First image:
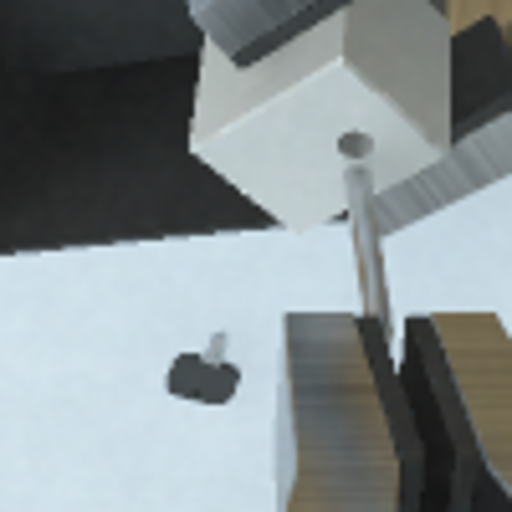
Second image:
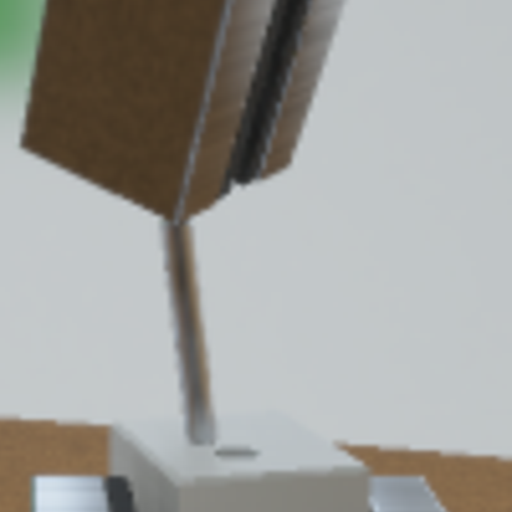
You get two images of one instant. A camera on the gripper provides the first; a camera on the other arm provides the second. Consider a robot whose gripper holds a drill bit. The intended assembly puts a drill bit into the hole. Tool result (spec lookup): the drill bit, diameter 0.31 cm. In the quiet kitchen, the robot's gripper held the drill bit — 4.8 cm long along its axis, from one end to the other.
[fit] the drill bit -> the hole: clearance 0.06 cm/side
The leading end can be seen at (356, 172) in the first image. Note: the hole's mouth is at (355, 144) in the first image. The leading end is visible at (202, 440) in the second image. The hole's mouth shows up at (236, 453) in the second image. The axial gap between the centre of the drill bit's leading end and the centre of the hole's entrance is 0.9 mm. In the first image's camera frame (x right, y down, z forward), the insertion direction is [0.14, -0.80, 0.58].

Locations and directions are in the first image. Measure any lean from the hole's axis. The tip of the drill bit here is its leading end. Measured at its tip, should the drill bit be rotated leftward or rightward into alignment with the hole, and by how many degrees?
Rightward, 8.9°
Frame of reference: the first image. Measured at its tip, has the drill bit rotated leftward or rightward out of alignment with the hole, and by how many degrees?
Leftward, 8.9°
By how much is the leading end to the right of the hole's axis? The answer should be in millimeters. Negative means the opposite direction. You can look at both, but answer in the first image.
0
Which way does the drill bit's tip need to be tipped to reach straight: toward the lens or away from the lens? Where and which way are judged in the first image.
Away from the lens, by 3.6°.
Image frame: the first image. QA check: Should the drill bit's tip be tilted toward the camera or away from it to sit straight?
The tip should be tilted 3.6° away from the camera.
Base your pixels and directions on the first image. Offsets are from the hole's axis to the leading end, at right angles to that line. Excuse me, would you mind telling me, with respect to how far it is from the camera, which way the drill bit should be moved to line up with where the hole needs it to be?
Nearer the camera
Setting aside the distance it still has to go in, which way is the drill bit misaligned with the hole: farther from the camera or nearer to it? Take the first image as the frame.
Farther
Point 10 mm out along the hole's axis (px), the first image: (352, 211)
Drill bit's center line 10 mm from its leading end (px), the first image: (366, 243)
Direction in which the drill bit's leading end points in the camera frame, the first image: [-0.02, -0.83, 0.55]
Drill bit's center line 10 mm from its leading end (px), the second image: (190, 339)
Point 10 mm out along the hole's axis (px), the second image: (238, 348)
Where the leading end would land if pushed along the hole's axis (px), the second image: (202, 449)
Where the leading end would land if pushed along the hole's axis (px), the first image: (356, 166)
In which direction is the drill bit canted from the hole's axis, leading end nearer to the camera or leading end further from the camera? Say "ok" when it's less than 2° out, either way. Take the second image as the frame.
Further
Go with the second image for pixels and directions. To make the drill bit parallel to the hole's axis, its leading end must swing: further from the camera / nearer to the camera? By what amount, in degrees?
6.9° nearer
